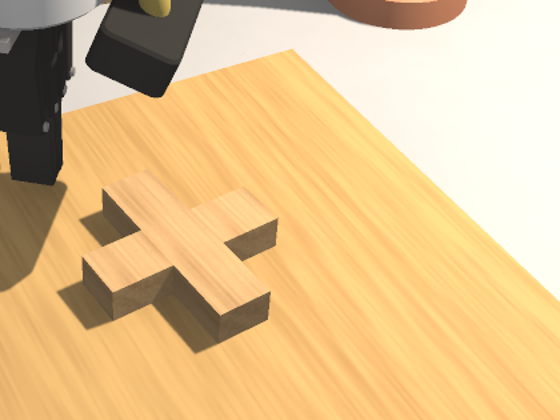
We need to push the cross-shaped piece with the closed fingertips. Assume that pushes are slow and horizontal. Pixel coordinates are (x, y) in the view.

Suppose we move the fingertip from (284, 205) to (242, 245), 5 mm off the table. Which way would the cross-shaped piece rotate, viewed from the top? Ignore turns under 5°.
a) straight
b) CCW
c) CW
c
